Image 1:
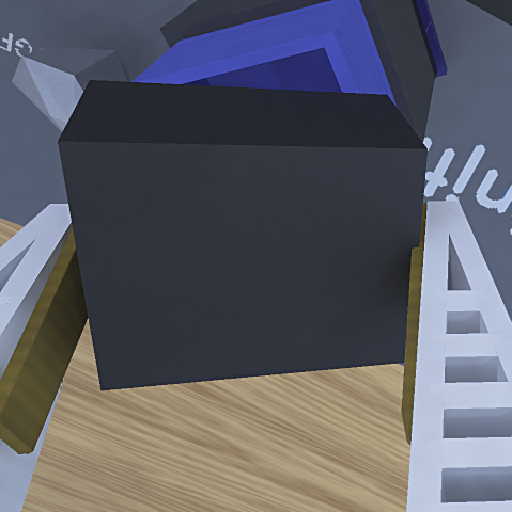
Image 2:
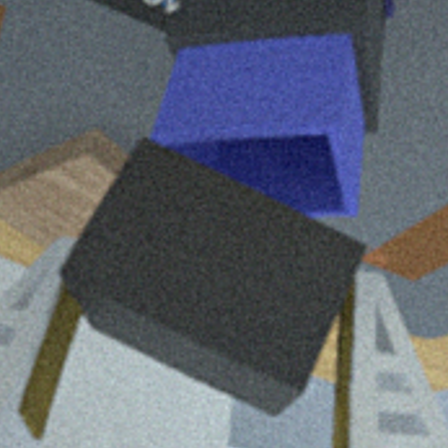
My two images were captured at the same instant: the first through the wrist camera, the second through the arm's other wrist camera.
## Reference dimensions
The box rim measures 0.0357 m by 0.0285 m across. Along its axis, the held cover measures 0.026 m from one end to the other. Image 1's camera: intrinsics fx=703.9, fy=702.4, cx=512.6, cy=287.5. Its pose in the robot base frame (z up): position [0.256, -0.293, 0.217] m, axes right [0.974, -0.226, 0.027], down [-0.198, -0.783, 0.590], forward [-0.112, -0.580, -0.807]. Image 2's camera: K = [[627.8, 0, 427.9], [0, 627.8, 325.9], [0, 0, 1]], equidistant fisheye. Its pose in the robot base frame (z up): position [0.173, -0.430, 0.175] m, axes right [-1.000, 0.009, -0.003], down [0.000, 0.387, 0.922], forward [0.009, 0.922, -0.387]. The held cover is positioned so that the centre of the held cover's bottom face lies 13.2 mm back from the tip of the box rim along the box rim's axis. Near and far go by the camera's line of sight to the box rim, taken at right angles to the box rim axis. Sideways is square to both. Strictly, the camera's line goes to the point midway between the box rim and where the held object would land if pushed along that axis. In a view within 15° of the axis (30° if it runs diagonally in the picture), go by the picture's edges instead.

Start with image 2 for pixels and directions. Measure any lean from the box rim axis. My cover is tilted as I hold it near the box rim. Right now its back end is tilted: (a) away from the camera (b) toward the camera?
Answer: a
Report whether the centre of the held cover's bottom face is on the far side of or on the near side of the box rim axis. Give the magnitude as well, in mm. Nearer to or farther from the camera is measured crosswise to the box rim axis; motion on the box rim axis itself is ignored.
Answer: 2.7 mm to the near side
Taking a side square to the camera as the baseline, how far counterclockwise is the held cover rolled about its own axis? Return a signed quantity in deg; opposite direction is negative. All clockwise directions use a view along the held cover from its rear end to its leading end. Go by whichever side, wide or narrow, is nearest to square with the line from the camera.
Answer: +6
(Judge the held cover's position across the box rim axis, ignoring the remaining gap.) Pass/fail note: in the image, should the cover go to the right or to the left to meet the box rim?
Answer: To the right
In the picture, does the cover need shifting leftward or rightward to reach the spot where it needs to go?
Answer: It needs shifting rightward.
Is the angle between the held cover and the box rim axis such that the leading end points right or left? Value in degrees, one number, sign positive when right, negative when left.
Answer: +18
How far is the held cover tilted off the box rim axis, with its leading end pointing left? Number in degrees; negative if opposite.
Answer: -18
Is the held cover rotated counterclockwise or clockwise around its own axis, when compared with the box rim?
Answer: Clockwise
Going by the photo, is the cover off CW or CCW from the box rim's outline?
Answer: It's off 23° CW.
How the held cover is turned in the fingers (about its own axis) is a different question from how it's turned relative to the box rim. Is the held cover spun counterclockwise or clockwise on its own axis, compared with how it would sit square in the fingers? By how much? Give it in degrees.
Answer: 8° clockwise
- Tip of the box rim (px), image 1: (266,141)
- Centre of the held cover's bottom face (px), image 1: (253,193)
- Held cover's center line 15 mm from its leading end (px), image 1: (258,234)
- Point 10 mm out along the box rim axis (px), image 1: (250,167)
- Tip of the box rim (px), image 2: (258,179)
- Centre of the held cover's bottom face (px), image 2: (244,229)
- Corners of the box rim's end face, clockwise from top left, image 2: (149,140), (339,126), (357,216), (197,221)
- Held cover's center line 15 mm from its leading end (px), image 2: (206,300)
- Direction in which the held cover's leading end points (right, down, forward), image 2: [0.33, -0.87, 0.36]
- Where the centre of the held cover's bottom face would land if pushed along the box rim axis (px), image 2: (254,170)
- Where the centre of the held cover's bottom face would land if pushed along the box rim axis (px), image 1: (273,156)
